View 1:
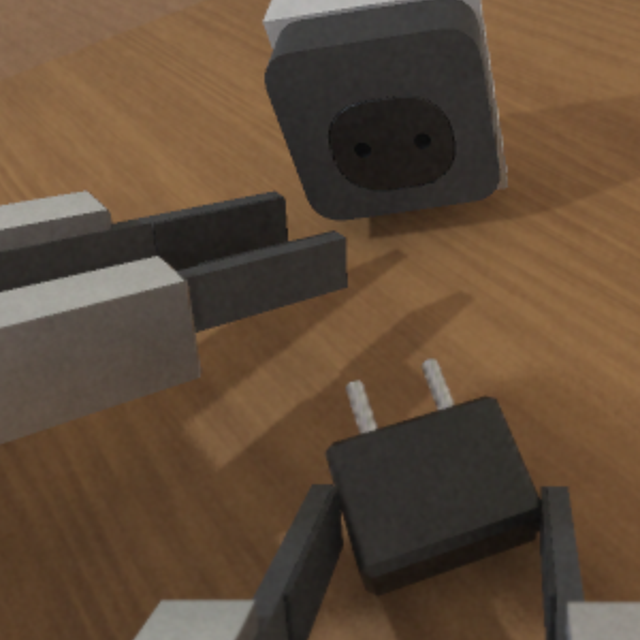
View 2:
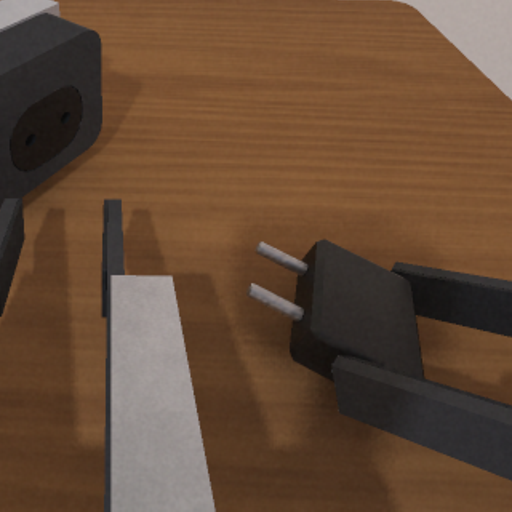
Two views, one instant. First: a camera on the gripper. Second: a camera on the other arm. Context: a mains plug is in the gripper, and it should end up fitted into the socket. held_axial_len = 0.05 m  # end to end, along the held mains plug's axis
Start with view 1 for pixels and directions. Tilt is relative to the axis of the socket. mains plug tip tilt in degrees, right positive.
-20
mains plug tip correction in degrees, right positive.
20
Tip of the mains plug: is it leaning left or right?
Left.
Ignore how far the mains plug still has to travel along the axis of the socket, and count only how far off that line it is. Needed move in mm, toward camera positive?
11 mm
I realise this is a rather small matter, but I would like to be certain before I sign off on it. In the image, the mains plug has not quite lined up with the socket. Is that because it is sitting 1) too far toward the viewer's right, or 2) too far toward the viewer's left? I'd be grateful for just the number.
1
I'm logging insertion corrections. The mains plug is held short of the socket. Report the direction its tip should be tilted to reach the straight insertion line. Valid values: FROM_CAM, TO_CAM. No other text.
FROM_CAM
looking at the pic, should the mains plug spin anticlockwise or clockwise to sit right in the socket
anticlockwise
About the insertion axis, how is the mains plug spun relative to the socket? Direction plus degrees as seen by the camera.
CW 7°
